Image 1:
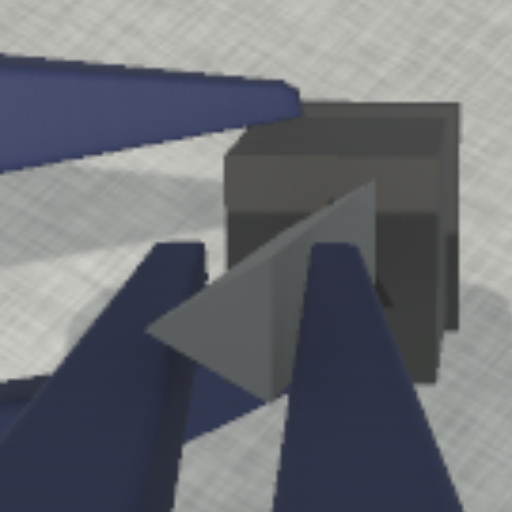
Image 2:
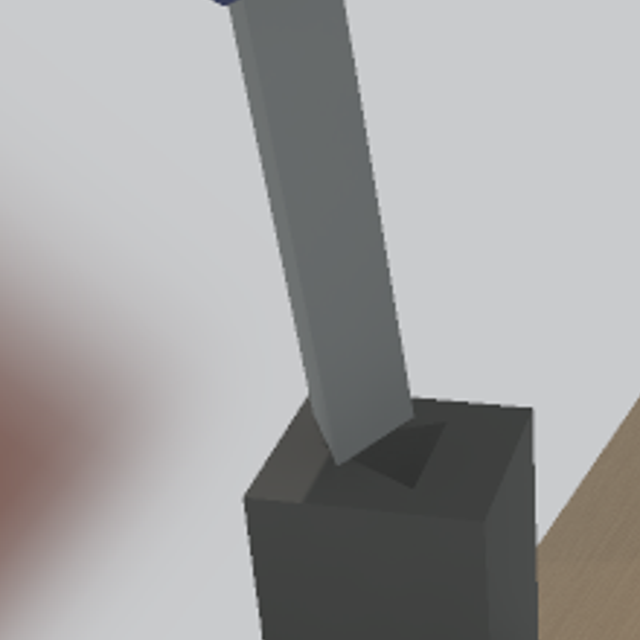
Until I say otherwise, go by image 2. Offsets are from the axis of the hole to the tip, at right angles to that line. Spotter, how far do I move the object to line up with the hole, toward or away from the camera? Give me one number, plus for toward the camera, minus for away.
+2.8 mm

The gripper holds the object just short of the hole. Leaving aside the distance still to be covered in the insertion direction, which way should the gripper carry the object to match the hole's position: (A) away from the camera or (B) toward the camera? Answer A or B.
B

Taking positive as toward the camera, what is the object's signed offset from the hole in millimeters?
-2.8 mm

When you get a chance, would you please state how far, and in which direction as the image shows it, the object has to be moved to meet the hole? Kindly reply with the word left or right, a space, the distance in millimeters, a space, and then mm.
right 3.6 mm

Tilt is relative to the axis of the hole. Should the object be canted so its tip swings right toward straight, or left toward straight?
Left

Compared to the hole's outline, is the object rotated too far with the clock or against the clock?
with

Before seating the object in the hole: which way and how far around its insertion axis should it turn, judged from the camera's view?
counterclockwise 29.4°
